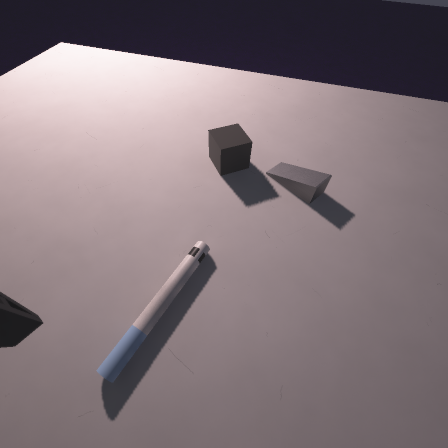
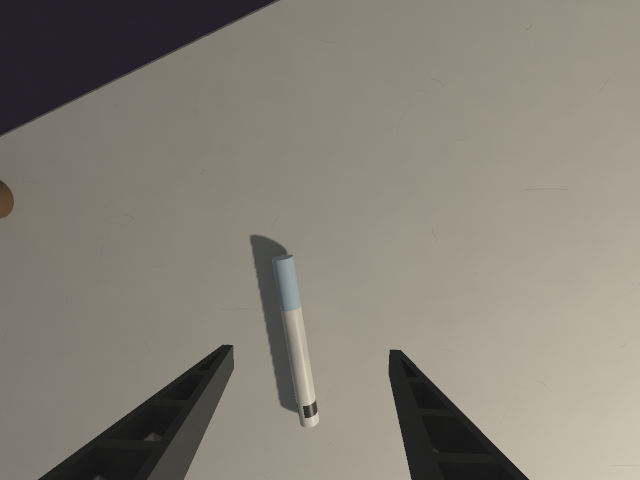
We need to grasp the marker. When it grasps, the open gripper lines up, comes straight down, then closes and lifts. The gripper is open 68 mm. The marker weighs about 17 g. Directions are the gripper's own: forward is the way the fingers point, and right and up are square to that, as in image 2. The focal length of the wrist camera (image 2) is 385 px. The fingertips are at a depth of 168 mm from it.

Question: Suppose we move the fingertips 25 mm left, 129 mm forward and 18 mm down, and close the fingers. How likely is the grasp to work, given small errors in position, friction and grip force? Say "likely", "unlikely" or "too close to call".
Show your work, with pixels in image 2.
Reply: Open fingertips: (246, 294) and (333, 297)
Their height above the table: 5 mm
Way in: clear.
The fingers overlap it by 11 mm from their tips.
Width at the pads: 17 mm
Once gripped, the pads press on it head-on.
Weight: about 17 g
Center of mass: (296, 342), 38 mm horizontally from the middle of where it's gripped
The pads can hold that.
Answer: likely
